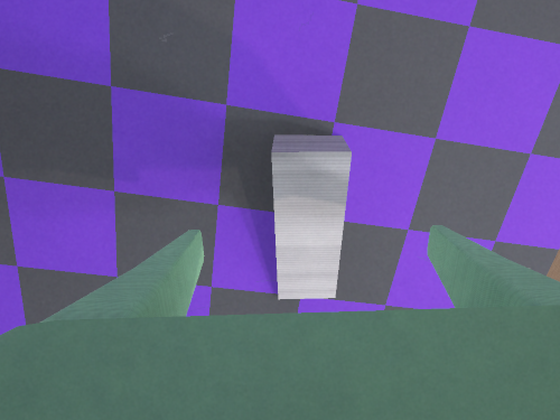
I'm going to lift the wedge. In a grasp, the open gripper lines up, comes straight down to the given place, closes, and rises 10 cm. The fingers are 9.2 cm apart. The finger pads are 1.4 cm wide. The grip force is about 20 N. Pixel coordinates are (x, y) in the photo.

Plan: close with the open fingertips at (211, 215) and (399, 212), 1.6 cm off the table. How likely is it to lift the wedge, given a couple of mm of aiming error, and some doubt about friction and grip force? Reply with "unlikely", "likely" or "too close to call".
likely
